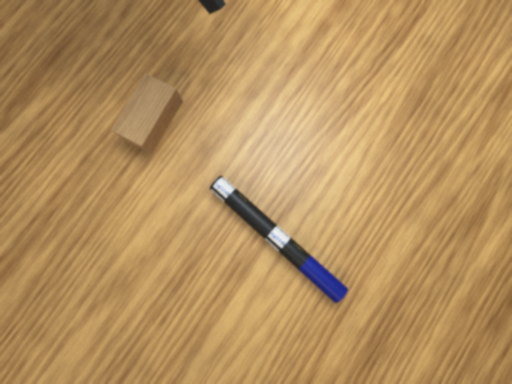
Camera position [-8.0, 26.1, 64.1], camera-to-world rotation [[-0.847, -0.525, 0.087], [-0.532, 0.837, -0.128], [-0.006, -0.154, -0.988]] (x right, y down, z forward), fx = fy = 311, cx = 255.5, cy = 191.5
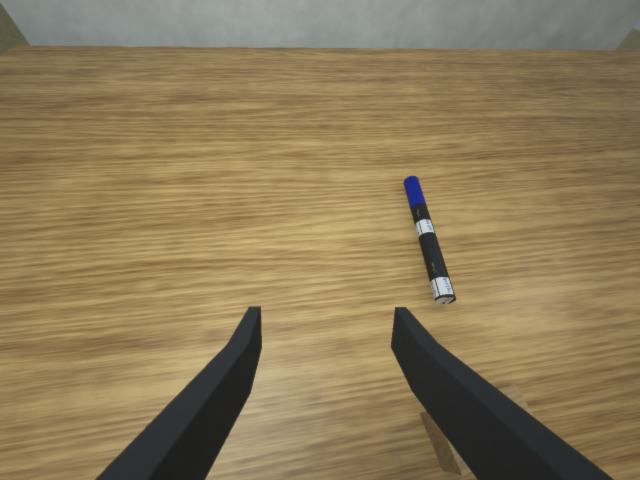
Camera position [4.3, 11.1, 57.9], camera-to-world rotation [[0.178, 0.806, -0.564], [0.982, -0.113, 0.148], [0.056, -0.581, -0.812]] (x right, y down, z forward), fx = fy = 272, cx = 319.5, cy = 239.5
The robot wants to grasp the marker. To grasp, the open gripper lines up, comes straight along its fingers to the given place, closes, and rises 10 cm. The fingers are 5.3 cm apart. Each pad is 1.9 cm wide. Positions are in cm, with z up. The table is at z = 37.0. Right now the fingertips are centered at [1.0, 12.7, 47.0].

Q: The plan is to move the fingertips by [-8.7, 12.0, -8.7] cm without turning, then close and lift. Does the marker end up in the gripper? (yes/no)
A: yes

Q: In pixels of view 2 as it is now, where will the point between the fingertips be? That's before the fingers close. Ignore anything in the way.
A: [430, 242]

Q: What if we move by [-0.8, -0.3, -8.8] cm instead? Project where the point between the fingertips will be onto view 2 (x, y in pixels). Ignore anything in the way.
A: [310, 357]

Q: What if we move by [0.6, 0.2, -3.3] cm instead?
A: [329, 361]

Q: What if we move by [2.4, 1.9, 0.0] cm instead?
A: [393, 385]

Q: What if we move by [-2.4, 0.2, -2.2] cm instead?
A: [319, 294]

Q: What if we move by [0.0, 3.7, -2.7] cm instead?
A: [395, 333]

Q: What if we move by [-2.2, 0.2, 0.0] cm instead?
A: [323, 278]

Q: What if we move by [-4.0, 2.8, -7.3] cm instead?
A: [346, 299]
